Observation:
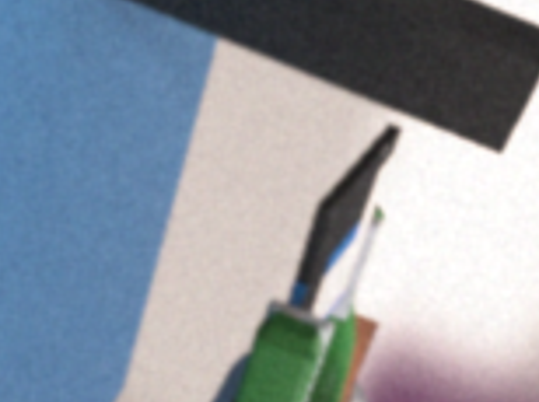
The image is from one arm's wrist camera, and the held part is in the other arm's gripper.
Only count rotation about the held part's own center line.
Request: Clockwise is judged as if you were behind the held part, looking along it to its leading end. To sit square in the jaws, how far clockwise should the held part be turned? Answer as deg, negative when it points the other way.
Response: 7.7

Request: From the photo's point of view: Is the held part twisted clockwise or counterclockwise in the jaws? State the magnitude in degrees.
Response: 7.7 deg clockwise

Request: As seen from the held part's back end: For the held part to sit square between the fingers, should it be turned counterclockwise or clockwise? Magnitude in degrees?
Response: 7.7 deg clockwise

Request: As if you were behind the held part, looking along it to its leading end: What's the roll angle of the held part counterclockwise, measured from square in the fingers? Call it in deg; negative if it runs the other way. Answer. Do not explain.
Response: 7.7
